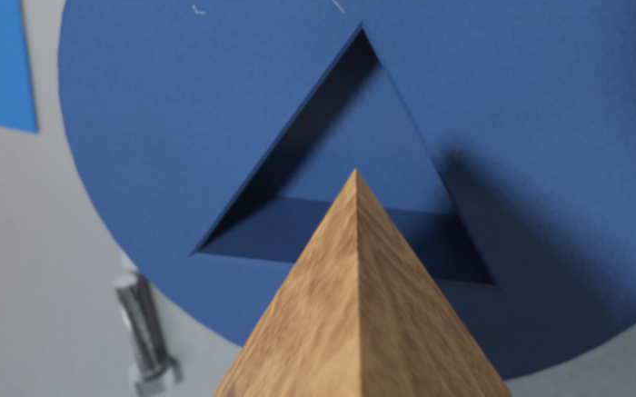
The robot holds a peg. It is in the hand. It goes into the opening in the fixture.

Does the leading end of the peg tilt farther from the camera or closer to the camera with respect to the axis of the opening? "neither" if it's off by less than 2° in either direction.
farther
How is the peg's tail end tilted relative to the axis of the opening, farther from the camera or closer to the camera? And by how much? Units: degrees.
closer, 3°
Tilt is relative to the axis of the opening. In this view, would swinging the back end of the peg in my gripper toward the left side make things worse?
No
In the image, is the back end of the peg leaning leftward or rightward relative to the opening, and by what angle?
Rightward, 6°
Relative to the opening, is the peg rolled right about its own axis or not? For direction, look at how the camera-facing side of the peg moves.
no
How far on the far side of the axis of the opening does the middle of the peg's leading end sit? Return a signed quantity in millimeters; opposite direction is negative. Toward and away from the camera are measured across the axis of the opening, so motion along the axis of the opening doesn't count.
1.7
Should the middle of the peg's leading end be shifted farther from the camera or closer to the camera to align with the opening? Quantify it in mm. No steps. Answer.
closer, 1.7 mm
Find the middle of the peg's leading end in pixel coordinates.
[359, 354]
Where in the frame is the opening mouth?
[349, 199]
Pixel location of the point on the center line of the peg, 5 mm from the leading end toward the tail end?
[360, 384]
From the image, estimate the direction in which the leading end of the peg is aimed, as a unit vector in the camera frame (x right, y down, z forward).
[-0.04, -0.44, 0.90]
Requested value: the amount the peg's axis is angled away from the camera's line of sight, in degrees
41°
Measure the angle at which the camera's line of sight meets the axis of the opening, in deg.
34°
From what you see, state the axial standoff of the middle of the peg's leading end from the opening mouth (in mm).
29.2 mm
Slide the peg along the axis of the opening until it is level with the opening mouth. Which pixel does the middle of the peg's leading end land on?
[379, 213]
